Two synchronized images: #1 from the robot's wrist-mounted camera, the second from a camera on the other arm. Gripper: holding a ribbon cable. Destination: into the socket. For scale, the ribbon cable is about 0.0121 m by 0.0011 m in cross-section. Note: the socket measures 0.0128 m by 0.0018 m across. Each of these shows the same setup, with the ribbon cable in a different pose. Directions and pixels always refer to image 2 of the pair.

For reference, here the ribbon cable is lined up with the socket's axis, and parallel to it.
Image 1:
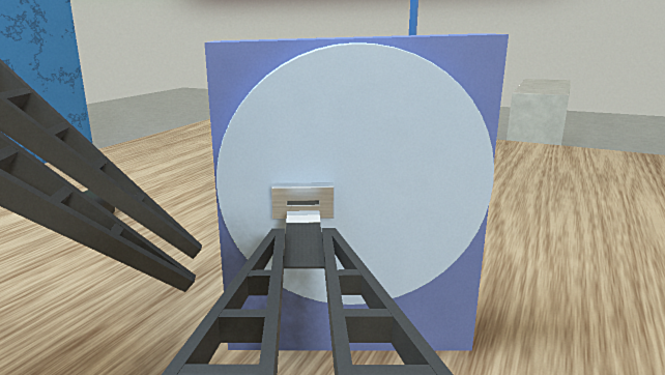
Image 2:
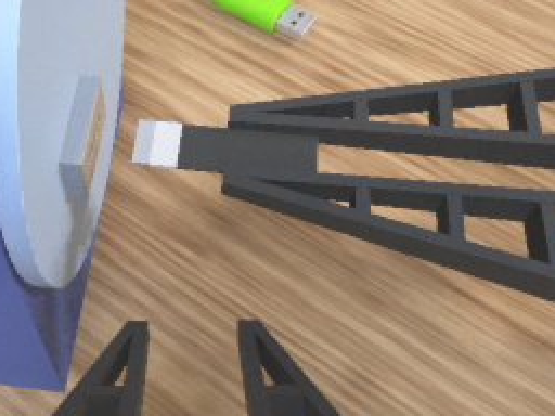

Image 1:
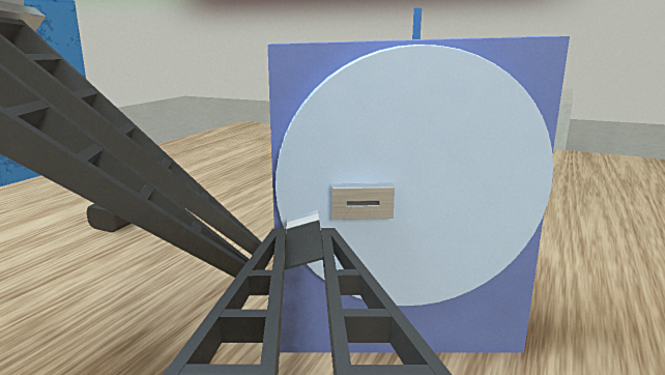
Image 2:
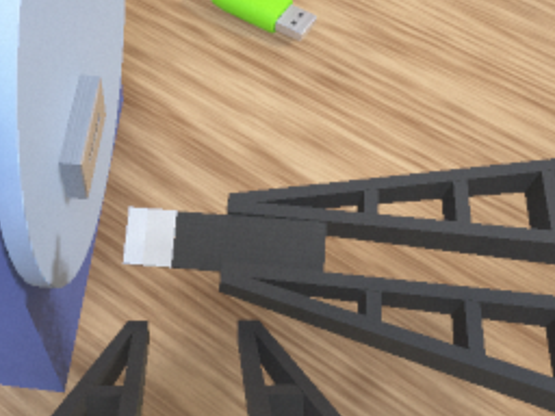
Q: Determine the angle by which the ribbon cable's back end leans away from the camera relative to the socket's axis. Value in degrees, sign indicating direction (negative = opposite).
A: -2

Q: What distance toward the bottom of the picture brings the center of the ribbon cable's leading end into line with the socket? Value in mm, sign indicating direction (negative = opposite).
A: -20

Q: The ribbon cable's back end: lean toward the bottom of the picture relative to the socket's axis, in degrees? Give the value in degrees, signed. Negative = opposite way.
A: -2

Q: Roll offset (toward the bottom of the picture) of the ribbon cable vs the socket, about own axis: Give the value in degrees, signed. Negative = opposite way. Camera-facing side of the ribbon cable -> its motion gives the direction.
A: +16

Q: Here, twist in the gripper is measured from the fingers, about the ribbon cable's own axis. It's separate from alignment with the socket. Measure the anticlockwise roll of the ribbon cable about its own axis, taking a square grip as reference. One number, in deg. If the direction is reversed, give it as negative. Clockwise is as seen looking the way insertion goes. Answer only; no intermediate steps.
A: +16
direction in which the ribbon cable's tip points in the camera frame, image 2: [-0.99, -0.08, 0.11]

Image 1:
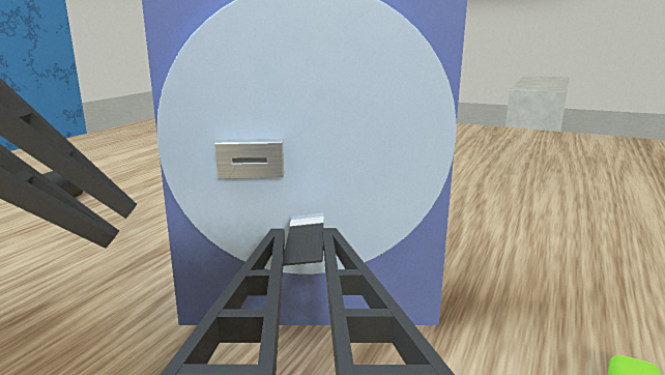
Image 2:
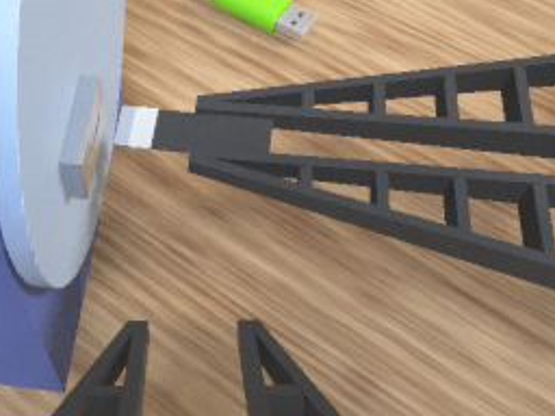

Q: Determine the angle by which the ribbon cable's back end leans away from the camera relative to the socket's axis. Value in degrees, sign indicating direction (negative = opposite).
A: -5

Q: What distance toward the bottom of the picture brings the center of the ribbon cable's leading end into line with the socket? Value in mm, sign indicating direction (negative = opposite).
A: +4

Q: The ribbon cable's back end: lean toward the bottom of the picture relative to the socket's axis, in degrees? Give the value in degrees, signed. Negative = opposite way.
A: 0

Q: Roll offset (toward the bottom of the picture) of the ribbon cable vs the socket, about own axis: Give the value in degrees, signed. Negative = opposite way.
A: +7

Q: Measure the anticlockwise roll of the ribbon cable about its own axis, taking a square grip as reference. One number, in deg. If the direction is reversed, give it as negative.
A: +7
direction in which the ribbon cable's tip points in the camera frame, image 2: [-0.98, -0.11, 0.16]

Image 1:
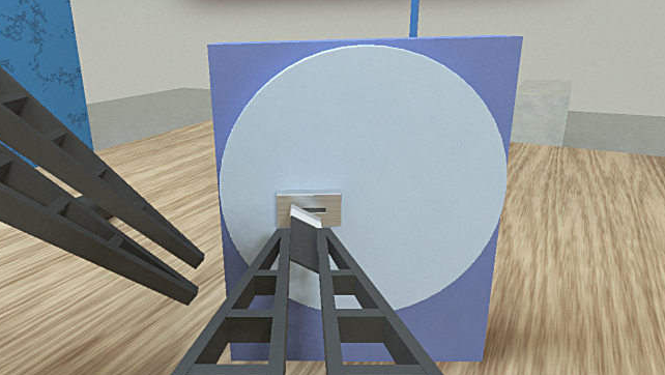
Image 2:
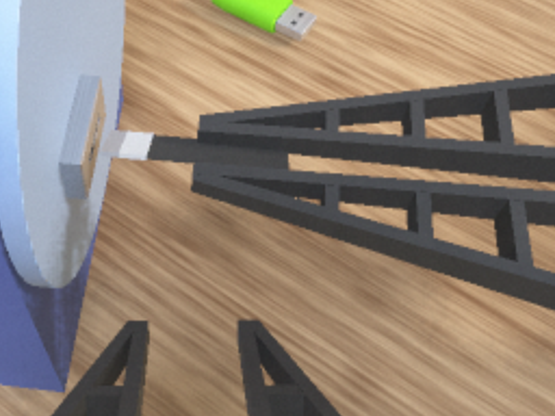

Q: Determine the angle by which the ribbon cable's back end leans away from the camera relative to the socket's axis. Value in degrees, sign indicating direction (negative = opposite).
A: 0

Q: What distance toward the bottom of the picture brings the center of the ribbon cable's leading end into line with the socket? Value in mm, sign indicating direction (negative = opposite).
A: -1

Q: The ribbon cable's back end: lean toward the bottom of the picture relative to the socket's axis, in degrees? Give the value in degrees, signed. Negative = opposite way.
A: 0

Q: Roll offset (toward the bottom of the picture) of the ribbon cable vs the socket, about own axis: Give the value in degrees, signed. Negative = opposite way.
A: -29

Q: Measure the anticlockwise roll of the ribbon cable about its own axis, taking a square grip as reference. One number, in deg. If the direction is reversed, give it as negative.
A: -29
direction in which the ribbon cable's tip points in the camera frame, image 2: [-0.99, -0.10, 0.08]

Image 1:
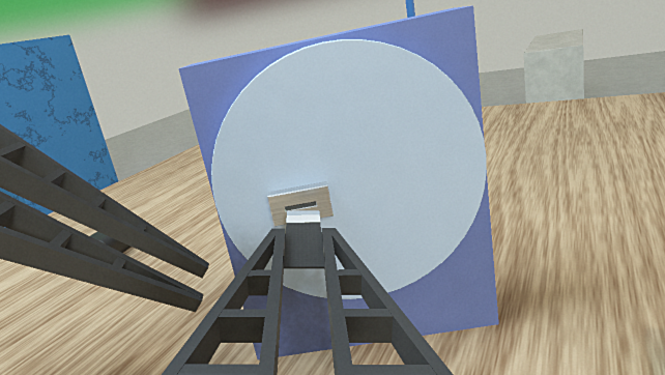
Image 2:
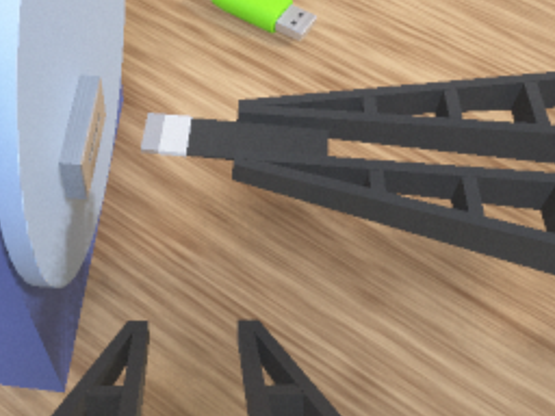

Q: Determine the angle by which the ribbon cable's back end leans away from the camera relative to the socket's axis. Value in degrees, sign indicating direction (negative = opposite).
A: 0

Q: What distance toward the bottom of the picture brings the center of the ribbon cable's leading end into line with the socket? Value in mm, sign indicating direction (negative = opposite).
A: +2

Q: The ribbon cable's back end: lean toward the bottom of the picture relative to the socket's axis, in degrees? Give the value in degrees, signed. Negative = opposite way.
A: 0

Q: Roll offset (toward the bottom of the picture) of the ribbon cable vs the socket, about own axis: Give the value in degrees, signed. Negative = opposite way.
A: -10

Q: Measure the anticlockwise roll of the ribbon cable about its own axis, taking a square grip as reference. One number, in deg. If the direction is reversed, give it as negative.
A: 0
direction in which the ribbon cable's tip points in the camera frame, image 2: [-0.99, -0.10, 0.08]

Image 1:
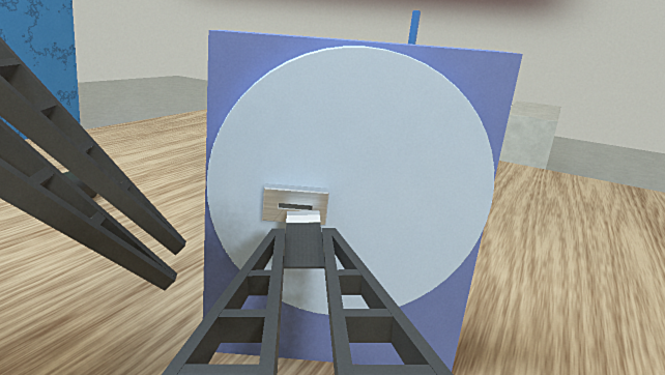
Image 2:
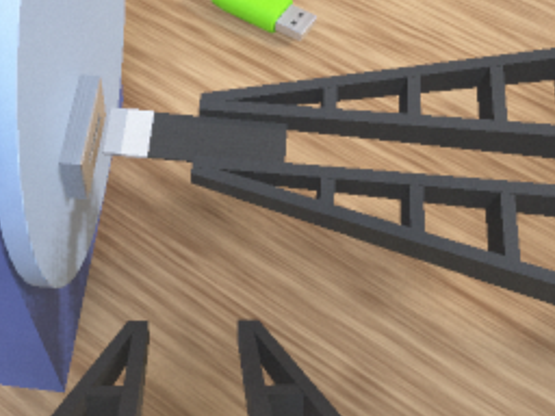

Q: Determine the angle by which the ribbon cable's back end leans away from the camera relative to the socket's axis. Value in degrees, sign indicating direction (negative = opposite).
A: 0

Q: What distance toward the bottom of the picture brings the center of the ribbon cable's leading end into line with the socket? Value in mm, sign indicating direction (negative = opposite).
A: +2

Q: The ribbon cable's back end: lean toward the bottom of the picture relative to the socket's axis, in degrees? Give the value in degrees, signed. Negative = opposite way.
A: 0

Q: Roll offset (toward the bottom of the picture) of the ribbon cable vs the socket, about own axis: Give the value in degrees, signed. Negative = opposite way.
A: +6

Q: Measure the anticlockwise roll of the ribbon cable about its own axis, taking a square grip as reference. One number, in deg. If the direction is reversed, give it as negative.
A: 0
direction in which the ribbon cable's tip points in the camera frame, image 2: [-0.99, -0.10, 0.08]
